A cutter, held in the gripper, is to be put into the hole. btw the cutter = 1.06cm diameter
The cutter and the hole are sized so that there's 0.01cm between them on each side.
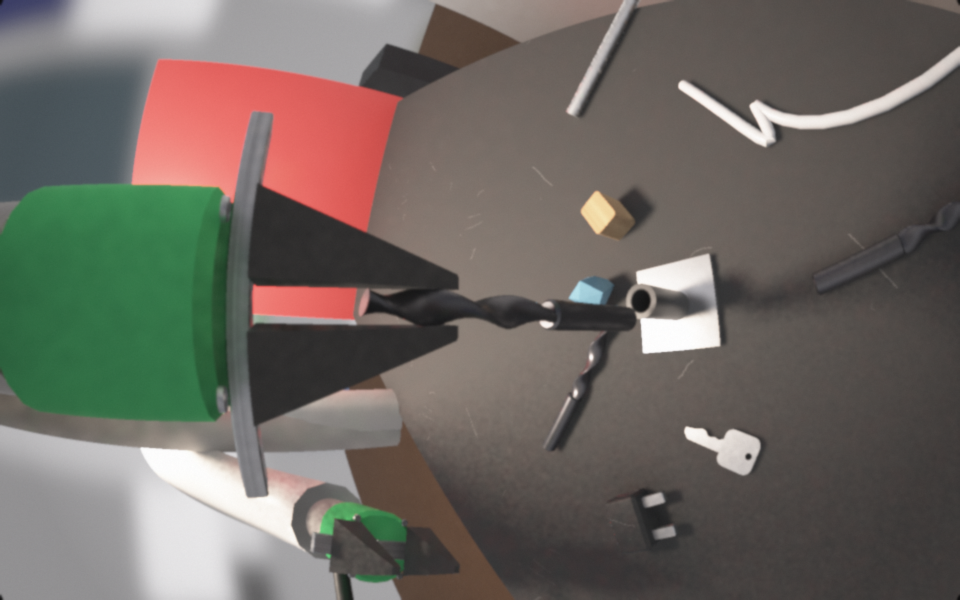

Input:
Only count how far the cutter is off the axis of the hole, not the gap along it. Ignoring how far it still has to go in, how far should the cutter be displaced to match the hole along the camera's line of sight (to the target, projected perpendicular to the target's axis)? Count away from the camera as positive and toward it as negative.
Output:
+1.1 mm

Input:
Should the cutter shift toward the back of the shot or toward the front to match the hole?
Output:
Toward the back

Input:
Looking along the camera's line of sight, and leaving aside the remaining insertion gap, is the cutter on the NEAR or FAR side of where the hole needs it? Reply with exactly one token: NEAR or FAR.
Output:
NEAR

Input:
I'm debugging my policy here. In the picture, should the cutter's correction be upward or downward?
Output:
Upward
